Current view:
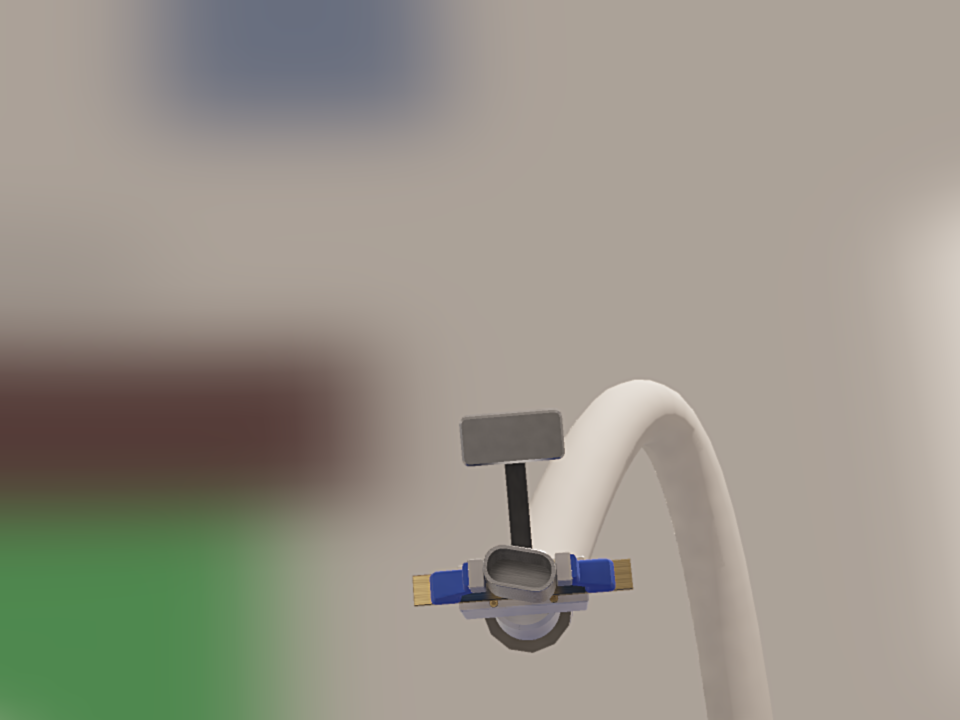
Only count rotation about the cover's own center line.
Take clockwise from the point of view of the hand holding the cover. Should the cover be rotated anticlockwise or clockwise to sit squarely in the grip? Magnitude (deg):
Clockwise, 14 degrees

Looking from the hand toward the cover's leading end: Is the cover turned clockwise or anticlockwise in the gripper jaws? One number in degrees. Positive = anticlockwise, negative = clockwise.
14

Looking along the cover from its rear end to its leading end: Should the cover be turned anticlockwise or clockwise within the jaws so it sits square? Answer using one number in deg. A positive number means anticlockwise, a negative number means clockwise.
-14

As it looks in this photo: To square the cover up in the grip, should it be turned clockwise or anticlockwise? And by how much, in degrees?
Anticlockwise, 14 degrees
